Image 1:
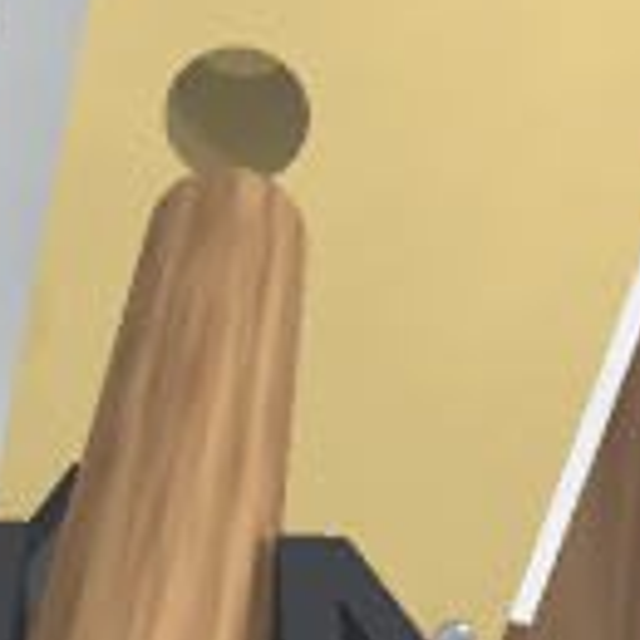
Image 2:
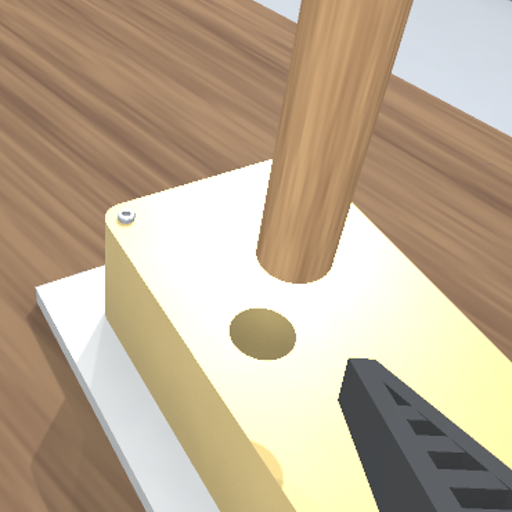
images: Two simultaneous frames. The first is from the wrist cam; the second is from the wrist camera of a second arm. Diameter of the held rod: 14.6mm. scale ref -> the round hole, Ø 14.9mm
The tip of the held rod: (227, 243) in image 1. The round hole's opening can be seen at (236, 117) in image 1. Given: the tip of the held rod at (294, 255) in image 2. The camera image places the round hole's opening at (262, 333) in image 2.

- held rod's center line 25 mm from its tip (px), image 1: (203, 368)
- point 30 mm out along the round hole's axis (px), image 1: (227, 233)
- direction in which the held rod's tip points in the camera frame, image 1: [0.07, -0.49, 0.87]
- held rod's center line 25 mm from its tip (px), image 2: (319, 149)
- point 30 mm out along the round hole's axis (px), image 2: (288, 233)
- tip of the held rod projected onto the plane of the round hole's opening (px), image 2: (270, 340)
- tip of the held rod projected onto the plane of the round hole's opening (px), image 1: (235, 141)
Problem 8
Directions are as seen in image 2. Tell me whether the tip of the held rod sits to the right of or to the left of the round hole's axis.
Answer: right
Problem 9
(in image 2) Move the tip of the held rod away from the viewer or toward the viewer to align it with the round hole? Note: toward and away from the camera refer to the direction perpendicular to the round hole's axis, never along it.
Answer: away
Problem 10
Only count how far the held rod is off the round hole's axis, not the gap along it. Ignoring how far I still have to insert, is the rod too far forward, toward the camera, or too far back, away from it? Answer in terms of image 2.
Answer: It's too far forward.
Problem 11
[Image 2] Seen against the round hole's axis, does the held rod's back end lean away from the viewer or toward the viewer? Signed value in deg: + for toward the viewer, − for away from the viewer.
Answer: 2
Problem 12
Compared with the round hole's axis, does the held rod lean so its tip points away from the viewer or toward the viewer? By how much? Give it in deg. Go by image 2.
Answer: 2° away
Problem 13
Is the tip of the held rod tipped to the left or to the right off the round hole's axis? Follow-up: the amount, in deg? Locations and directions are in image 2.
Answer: 1° right
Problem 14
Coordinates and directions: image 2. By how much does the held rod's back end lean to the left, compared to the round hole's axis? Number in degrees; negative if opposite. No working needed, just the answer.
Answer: 1
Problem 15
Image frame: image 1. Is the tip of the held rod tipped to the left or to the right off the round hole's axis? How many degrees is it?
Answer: 2° right
